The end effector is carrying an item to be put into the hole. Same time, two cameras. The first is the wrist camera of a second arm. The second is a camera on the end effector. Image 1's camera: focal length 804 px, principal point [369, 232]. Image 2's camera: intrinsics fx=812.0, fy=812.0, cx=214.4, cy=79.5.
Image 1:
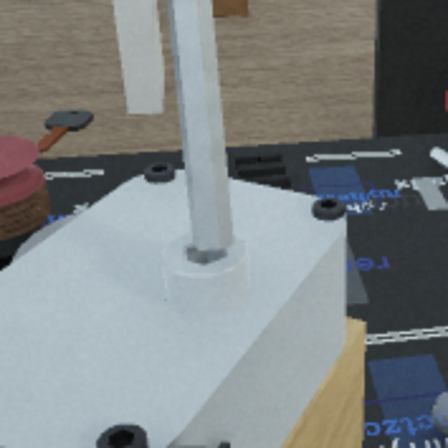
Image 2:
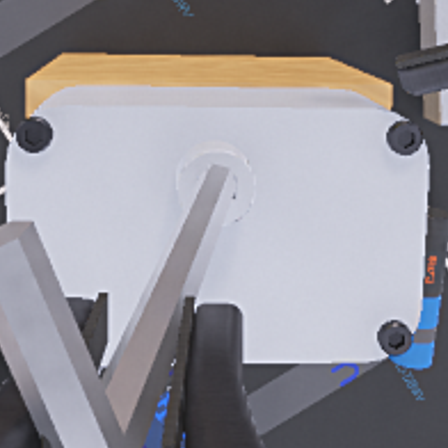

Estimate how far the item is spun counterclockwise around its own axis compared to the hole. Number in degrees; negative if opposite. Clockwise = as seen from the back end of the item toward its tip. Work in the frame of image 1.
20
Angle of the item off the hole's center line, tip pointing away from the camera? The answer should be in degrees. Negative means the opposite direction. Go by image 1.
-16
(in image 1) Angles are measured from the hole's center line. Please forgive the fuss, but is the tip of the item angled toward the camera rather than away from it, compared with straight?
Yes
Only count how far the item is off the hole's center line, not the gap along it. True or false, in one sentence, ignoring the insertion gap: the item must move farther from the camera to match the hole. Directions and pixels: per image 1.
True, it must move farther from the camera.
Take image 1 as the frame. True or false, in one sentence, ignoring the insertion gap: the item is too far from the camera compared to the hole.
False, it is not too far from the camera.
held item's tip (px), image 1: [213, 247]
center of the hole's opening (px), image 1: [204, 251]
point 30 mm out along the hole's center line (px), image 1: [188, 85]
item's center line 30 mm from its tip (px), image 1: [195, 67]
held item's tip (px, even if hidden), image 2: [218, 180]
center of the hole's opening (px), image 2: [216, 188]
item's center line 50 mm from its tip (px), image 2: [152, 337]
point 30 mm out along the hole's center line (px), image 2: [231, 239]
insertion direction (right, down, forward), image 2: [-0.07, -0.12, 0.99]
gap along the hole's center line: 1 mm
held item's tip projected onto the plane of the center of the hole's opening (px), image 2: [217, 178]
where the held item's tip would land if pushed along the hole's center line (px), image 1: [214, 254]
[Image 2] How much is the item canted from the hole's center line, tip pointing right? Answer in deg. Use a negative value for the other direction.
14
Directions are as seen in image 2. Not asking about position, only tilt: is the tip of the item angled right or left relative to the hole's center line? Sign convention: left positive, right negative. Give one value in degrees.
-14
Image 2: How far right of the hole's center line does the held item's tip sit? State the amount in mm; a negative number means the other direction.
0
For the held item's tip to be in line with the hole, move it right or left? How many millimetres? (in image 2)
0 mm
